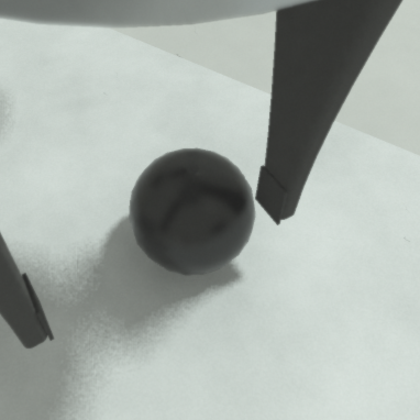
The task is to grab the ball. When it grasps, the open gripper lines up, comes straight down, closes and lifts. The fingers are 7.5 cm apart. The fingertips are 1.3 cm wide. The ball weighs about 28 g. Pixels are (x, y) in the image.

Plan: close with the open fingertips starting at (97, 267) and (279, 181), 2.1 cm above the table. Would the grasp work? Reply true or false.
true
